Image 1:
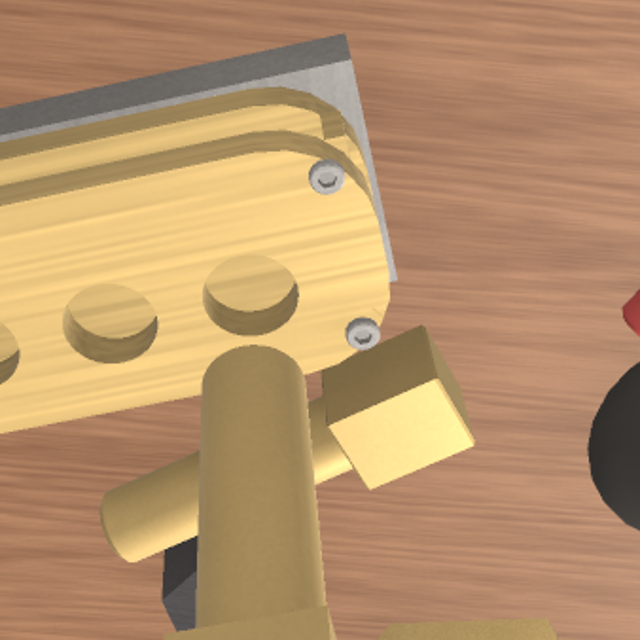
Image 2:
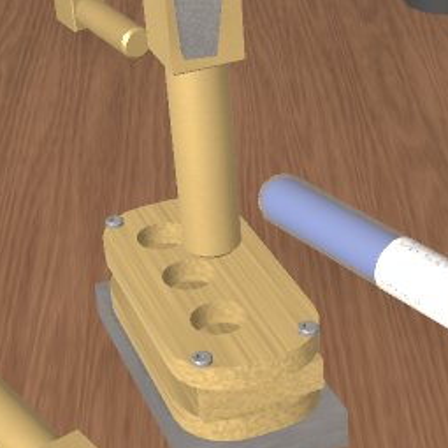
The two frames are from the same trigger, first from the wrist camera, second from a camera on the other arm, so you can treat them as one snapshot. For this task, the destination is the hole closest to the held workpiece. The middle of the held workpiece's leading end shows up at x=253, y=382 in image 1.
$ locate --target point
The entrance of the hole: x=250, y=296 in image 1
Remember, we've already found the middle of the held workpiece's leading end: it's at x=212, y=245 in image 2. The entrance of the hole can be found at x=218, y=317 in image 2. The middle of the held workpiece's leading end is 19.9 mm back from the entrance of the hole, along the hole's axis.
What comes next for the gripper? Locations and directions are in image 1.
It's lined up and straight, so push it straight in.
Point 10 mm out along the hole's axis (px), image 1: x=251, y=337
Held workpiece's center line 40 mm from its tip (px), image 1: x=261, y=627
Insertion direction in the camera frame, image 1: [-0.01, -0.43, 0.90]
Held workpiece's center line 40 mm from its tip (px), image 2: x=198, y=81
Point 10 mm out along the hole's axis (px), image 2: x=215, y=281
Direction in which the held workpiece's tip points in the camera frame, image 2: [0.06, 0.83, 0.56]
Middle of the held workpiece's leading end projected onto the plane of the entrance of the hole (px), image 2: x=218, y=317
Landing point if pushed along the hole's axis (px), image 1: x=250, y=296
